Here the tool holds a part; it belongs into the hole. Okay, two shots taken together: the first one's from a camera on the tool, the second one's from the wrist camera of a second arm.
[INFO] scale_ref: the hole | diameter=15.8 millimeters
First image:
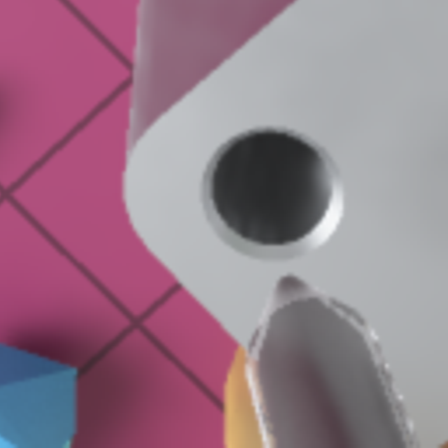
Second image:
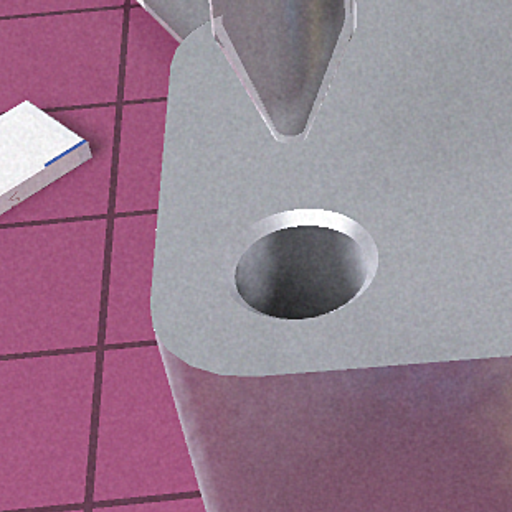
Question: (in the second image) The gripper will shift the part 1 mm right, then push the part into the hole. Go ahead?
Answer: No. That move goes the wrong way. Tilt the part's tail end 4.7° left and 5.1° to the near side, pivoting on its tip. Move the part 1 mm left. Then guide it straight in.
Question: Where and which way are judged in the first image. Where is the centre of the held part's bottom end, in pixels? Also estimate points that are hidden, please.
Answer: (289, 289)
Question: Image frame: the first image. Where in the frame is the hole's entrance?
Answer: (272, 194)
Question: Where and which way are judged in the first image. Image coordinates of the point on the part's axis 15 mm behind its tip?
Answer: (316, 373)
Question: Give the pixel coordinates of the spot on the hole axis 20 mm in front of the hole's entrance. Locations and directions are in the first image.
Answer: (282, 286)
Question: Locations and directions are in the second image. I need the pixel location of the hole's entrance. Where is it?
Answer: (299, 262)
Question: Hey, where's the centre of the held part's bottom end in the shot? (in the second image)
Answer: (290, 134)
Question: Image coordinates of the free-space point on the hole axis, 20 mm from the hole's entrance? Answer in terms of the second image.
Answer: (277, 128)
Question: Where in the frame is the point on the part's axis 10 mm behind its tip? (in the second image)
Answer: (285, 52)
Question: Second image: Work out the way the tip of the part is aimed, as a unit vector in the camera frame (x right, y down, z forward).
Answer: [-0.02, 0.72, 0.69]
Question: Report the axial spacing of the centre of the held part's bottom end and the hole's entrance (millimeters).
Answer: 19
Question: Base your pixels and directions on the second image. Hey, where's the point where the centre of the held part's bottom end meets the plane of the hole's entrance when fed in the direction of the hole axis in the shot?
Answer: (310, 261)
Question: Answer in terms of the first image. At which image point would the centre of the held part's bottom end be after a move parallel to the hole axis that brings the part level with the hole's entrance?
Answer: (278, 201)
